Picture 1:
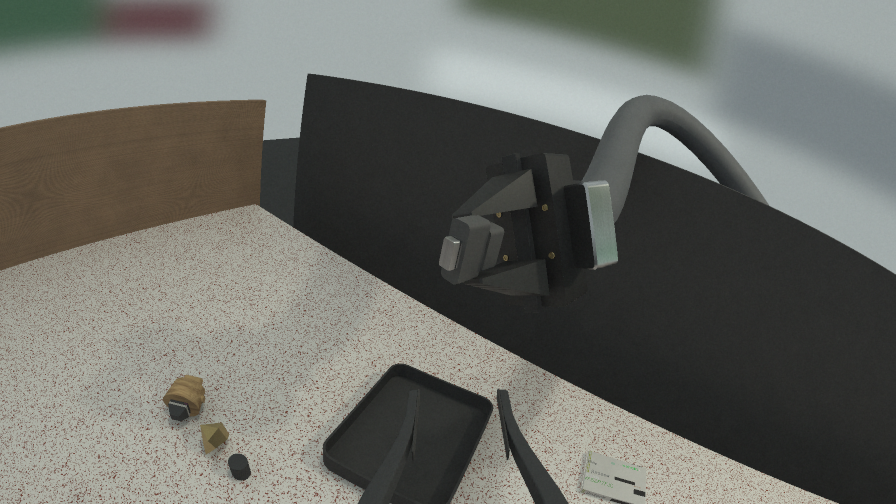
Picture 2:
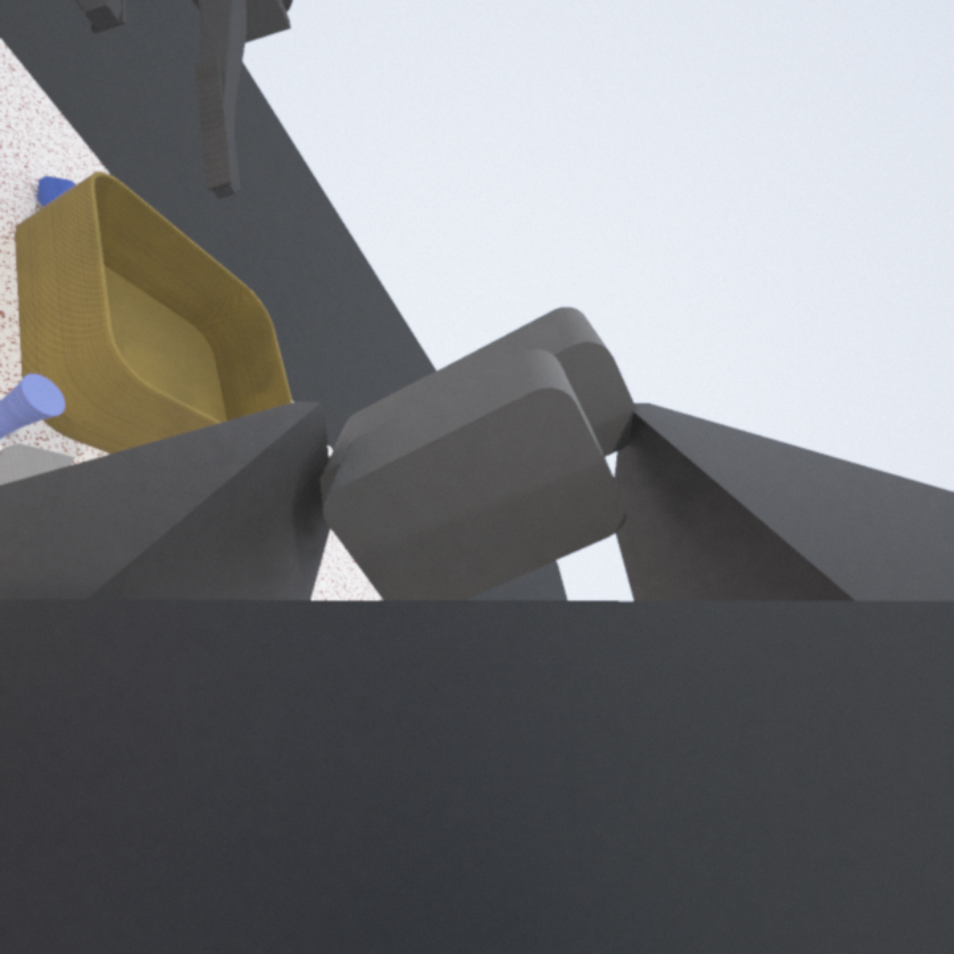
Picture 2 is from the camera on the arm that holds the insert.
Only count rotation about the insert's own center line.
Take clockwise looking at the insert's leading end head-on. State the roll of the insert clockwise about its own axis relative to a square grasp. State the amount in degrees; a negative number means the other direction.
28

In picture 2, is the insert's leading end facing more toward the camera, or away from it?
away

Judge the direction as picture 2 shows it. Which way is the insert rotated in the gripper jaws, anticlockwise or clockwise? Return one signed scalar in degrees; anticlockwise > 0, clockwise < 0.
28

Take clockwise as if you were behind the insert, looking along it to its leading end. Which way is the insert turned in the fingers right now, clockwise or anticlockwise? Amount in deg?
28° anticlockwise

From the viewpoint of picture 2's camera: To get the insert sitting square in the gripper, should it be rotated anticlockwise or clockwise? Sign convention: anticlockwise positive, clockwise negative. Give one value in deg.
-28
